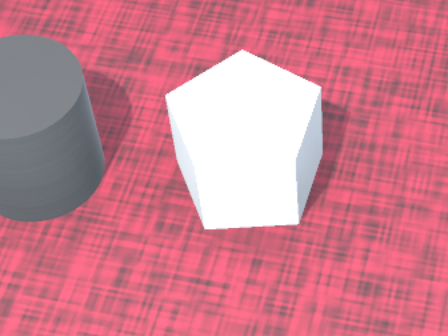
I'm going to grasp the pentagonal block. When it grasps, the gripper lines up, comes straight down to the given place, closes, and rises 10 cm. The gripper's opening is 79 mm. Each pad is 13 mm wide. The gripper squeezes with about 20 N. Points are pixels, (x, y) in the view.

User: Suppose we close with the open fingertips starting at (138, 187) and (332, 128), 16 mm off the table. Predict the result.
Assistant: It's held firmly, and lifts cleanly.
